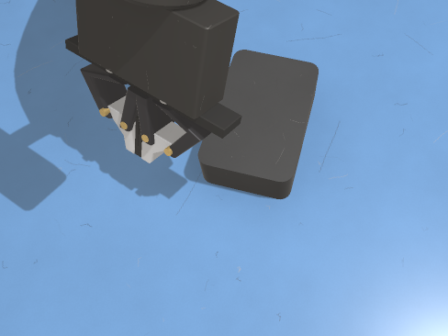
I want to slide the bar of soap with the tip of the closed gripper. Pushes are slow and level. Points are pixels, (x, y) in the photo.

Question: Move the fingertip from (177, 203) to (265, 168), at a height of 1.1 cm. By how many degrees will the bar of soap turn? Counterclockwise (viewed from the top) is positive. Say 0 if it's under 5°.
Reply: 22
